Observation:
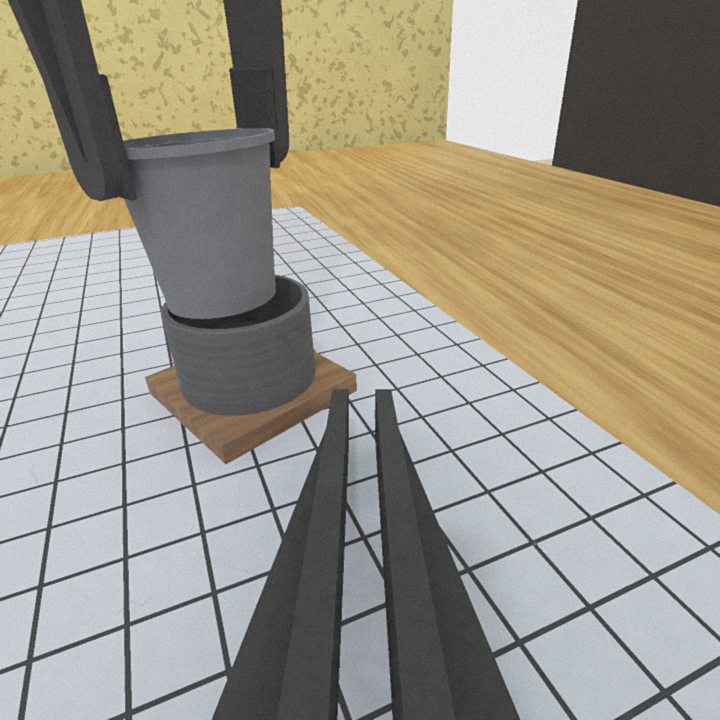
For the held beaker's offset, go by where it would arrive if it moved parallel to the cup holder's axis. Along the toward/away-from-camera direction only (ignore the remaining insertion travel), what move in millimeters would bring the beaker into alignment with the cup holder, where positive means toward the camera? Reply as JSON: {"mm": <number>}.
{"mm": -1}
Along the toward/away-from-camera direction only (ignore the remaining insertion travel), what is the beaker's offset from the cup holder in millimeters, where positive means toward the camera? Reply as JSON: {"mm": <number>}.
{"mm": 1}
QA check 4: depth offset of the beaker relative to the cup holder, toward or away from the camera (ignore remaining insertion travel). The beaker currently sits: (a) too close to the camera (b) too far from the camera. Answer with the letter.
a
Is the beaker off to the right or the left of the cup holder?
It's off to the left.
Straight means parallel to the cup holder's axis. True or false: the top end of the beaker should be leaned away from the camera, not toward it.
False
